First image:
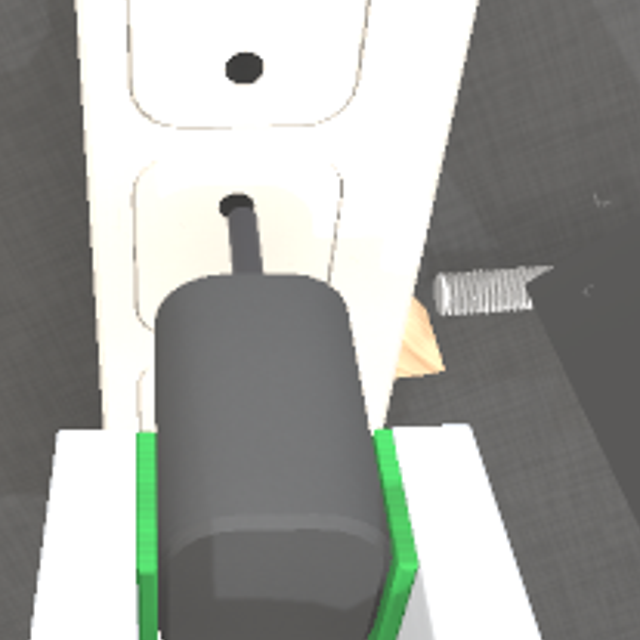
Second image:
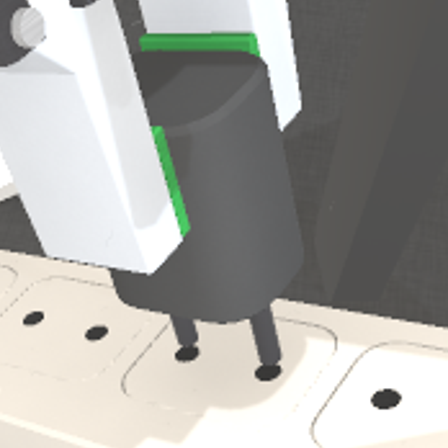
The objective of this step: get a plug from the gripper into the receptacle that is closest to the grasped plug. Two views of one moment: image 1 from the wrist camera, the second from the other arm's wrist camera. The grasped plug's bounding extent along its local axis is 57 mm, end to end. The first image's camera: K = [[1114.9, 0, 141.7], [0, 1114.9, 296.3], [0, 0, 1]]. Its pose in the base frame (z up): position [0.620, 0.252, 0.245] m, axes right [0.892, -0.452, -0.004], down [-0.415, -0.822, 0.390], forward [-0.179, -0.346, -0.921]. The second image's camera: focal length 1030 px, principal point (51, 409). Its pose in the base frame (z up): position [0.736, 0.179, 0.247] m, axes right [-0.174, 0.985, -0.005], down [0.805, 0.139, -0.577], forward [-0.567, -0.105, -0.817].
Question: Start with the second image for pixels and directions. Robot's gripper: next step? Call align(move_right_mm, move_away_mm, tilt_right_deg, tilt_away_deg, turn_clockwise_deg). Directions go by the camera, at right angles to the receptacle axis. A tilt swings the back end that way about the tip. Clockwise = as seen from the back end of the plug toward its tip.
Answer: align(-1.1, 1.5, 0, 0, 0)
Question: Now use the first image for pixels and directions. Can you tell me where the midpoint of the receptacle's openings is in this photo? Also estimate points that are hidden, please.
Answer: (233, 253)
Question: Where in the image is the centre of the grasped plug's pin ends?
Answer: (239, 263)
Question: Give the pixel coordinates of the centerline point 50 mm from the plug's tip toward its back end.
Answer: (265, 550)
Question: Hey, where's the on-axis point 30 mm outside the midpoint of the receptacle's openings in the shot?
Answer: (247, 403)
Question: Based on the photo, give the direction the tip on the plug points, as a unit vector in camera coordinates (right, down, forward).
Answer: [0.00, -0.71, 0.70]
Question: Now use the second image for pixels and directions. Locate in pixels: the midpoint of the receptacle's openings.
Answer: (226, 362)
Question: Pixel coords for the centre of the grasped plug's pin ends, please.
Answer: (228, 350)
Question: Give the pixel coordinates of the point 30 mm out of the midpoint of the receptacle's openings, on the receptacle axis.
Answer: (192, 240)
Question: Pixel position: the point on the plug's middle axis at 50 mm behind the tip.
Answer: (167, 125)
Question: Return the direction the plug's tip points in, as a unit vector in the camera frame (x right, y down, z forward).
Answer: [0.31, 0.71, 0.63]
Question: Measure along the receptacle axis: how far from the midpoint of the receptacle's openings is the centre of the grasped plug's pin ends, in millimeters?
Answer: 4.2 mm
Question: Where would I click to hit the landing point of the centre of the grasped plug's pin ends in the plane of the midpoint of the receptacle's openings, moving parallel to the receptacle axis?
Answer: (233, 365)
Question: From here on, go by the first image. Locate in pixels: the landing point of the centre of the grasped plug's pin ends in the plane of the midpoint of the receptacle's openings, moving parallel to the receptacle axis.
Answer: (237, 244)
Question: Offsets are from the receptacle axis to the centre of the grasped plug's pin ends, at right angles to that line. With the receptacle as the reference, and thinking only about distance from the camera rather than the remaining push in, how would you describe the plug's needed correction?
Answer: Further from the camera
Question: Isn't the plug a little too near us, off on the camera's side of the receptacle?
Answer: Yes
